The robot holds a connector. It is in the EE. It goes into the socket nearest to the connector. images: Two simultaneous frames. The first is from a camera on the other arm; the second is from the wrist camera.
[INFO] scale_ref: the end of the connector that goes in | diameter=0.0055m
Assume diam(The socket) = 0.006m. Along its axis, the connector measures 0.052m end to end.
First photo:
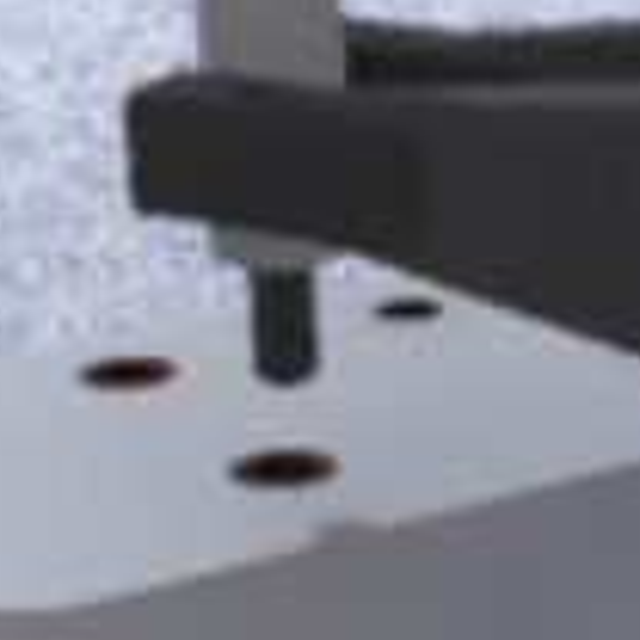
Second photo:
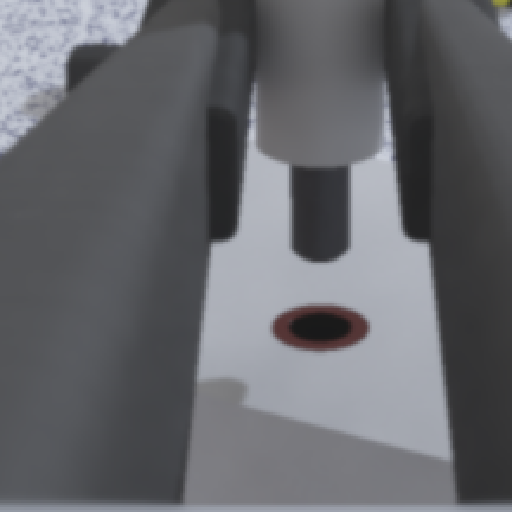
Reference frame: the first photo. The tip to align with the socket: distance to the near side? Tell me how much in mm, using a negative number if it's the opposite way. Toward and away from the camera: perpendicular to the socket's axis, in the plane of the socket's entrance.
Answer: -0.5
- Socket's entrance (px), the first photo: x=282, y=469
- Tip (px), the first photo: x=287, y=379
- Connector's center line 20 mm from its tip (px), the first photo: x=274, y=141
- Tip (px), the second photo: x=320, y=254
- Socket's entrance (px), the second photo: x=320, y=327
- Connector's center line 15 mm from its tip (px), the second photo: x=320, y=100
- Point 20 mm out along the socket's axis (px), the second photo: x=320, y=127
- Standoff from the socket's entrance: 7.9 mm
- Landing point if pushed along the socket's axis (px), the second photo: x=320, y=331
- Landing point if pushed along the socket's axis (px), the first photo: x=291, y=471
